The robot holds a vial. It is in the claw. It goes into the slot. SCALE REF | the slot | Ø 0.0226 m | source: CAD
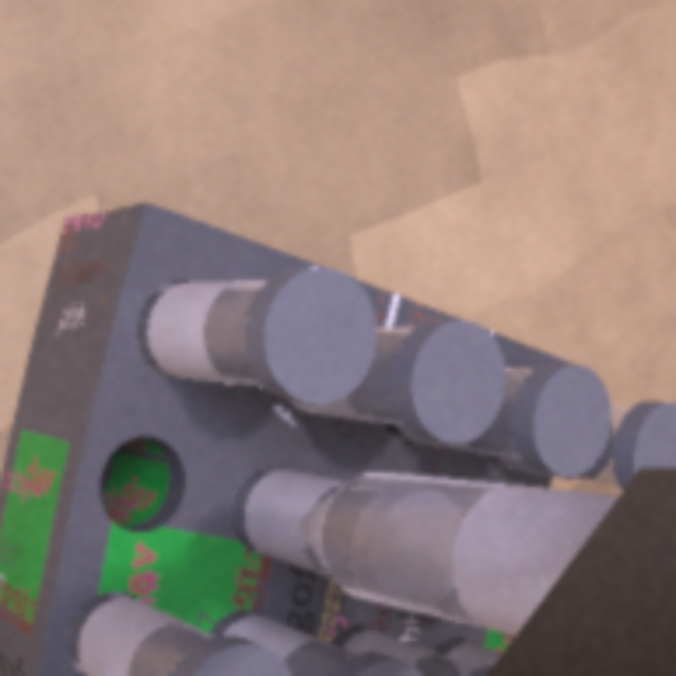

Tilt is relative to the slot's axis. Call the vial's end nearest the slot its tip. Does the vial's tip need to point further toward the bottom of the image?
No
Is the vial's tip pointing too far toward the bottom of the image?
Yes
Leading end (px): x=312, y=525
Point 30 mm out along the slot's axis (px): x=204, y=502
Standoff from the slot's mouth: 69 mm
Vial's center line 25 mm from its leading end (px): x=394, y=539
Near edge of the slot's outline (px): x=101, y=472
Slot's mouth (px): x=143, y=484
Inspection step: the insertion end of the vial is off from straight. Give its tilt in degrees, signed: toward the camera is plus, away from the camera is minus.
-1.8°
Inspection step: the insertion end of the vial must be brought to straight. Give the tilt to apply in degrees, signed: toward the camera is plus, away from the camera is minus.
1.8°
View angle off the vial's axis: 33.6°
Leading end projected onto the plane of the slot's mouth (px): x=149, y=480
